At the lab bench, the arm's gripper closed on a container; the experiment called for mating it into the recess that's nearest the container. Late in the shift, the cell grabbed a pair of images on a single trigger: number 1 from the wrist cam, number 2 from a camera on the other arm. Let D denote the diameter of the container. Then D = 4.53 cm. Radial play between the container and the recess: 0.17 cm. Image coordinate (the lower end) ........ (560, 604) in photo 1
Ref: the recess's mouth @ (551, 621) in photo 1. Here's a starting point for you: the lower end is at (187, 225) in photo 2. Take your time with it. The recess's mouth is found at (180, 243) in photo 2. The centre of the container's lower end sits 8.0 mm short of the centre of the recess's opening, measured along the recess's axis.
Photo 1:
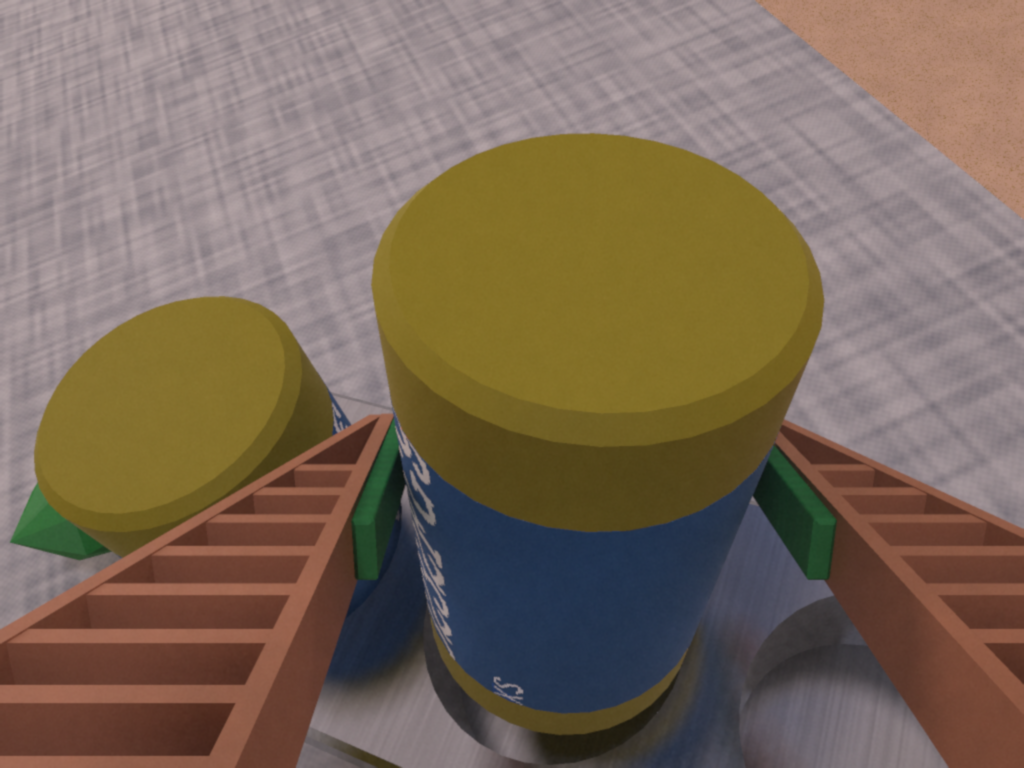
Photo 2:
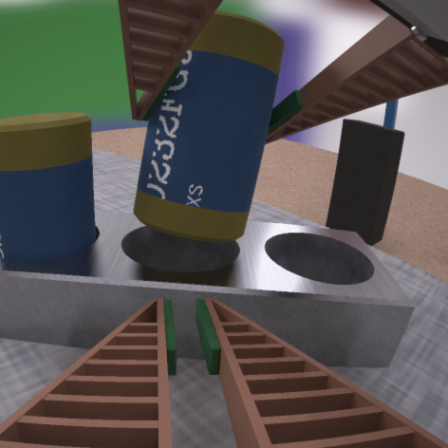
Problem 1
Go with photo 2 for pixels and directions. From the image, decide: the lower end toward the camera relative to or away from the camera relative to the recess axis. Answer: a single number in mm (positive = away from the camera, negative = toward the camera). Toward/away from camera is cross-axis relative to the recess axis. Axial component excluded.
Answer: 1

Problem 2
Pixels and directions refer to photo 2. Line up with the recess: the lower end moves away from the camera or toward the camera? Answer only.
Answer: Toward

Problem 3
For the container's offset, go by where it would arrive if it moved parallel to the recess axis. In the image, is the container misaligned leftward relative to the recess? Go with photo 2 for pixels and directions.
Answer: No

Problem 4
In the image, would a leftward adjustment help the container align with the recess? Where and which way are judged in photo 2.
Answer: Yes

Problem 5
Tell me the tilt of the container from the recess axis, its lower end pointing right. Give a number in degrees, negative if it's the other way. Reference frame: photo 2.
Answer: -8.2

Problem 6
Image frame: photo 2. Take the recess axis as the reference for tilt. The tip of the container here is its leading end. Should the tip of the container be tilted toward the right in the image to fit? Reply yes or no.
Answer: yes

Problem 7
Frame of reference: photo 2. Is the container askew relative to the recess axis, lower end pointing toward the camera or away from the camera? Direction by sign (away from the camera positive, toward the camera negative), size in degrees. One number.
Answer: -8.1

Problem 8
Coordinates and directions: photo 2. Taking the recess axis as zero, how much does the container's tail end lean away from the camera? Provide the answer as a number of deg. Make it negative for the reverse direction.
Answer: 8.1

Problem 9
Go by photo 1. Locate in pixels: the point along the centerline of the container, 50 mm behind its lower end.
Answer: (577, 434)

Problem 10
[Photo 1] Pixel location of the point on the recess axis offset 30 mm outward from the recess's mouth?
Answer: (523, 555)

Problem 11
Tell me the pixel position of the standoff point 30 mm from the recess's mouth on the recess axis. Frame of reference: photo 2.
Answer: (184, 172)

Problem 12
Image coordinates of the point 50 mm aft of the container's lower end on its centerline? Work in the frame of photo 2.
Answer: (212, 102)

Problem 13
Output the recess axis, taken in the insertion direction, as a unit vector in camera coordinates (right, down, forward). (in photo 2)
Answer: [-0.02, 0.86, 0.51]

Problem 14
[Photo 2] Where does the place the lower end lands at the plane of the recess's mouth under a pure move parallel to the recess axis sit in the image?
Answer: (186, 243)

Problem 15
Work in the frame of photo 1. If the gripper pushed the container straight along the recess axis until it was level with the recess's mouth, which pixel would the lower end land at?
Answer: (566, 619)

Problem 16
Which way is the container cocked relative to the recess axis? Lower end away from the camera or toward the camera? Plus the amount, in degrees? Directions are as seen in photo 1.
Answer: Toward, 0.8 degrees

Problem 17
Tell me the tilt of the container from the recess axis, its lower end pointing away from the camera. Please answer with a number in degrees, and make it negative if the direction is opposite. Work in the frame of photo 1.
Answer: -0.8
